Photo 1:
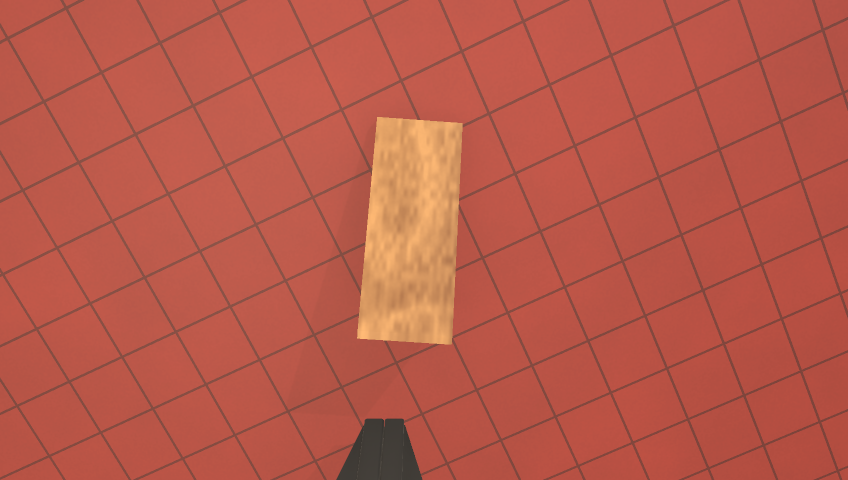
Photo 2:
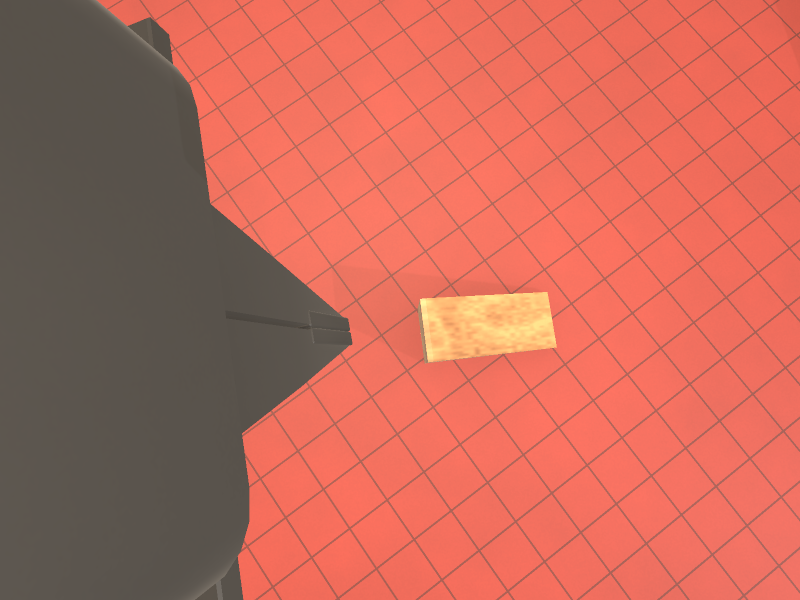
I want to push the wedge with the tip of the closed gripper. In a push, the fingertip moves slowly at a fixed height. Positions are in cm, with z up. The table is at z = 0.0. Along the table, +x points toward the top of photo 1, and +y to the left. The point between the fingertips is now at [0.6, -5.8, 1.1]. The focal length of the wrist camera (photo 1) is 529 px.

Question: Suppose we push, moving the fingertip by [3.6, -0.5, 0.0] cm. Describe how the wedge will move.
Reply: It slides along with almost no turn.

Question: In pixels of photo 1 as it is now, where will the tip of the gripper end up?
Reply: [402, 303]
